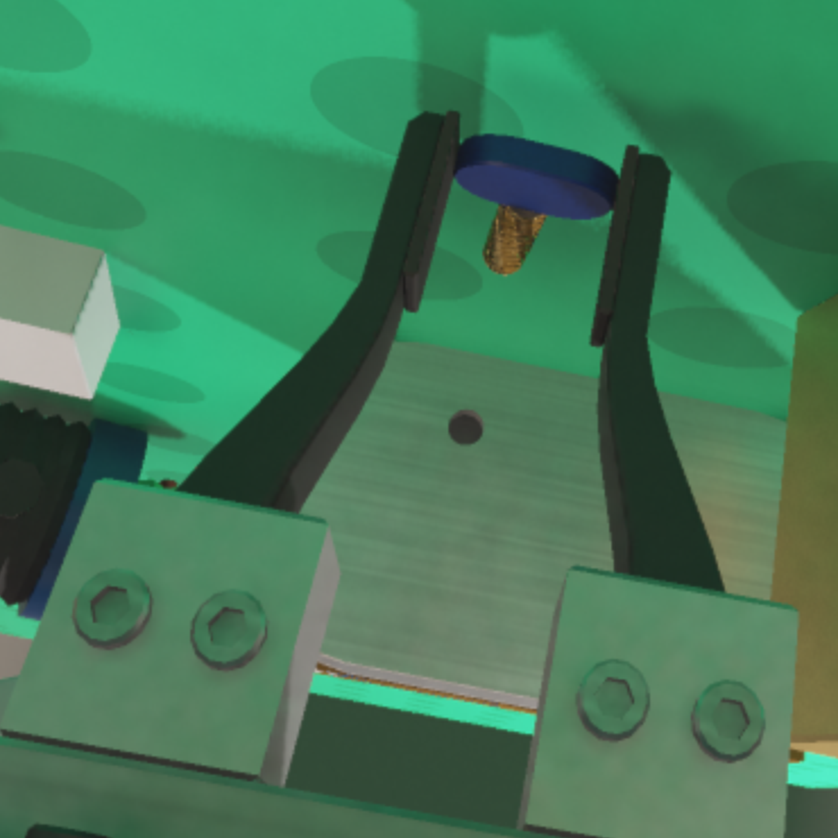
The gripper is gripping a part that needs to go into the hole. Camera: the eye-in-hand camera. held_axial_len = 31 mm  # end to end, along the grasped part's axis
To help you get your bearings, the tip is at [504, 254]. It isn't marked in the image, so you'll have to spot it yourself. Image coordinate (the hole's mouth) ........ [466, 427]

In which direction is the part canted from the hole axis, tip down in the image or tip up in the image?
Up

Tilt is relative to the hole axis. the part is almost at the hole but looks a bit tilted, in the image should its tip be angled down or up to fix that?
its tip should be angled down.

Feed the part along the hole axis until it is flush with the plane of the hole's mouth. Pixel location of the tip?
[471, 405]

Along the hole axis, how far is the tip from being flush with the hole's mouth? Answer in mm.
Hard to tell from nearly end-on: about 45 to 67 mm. A look from the side would settle it.

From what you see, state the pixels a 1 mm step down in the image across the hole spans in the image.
6.6

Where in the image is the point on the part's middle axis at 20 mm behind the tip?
[528, 197]

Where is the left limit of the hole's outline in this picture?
[448, 426]

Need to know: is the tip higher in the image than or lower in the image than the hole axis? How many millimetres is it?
3 mm higher

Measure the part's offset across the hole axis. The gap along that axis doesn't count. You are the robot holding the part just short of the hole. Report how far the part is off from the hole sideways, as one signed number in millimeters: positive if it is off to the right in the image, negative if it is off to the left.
+1 mm

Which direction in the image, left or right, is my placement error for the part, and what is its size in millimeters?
Right, 1 mm

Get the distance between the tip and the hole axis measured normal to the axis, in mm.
3

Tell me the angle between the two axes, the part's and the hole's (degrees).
6
